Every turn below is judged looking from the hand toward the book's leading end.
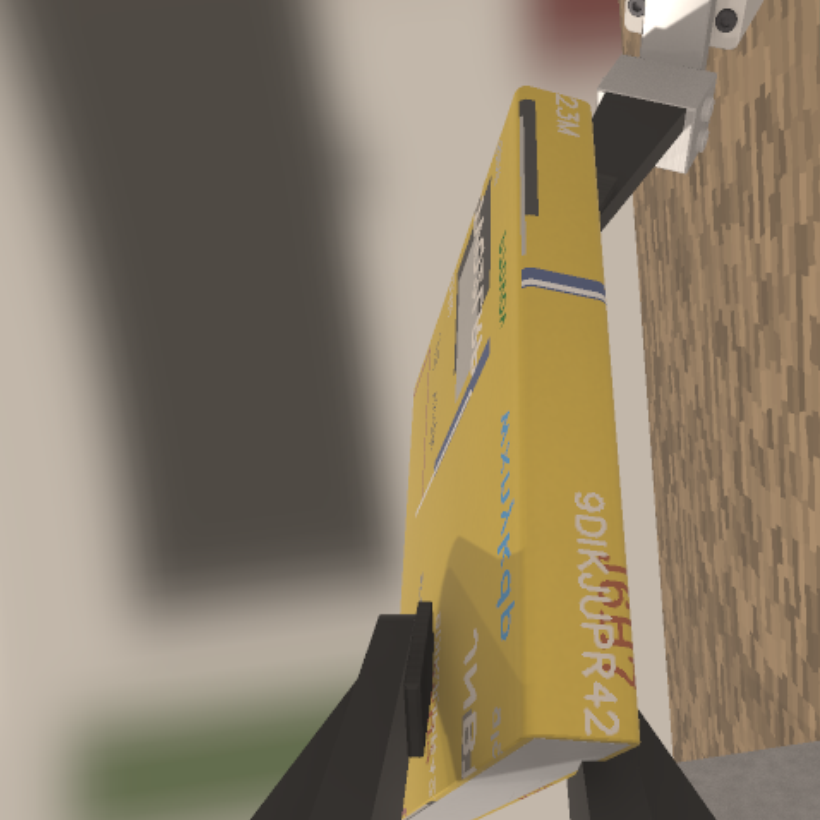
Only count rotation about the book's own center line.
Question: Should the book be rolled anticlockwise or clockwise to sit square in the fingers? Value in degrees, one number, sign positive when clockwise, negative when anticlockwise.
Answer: -16

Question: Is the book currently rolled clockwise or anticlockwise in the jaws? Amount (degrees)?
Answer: clockwise, 16°
